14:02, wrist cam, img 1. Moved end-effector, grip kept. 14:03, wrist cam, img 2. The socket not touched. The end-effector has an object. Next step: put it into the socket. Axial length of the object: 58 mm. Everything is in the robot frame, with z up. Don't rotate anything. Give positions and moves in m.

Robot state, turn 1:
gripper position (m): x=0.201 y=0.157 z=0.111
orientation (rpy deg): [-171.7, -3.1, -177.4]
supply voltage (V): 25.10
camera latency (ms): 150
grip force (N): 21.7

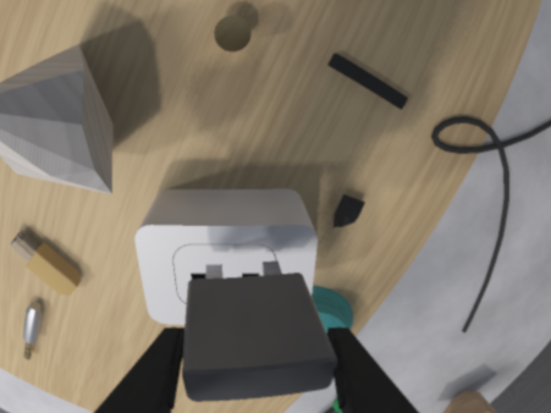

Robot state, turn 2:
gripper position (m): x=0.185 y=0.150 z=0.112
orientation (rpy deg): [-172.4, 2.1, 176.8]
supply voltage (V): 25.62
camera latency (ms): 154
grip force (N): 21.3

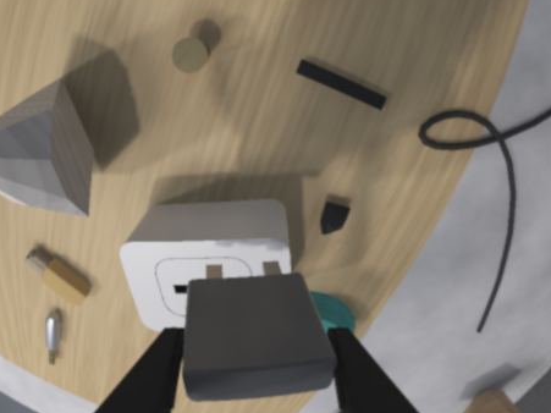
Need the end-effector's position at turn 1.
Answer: x=0.201 y=0.157 z=0.111
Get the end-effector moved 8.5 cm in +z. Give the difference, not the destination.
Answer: x=0.000 y=0.000 z=0.085
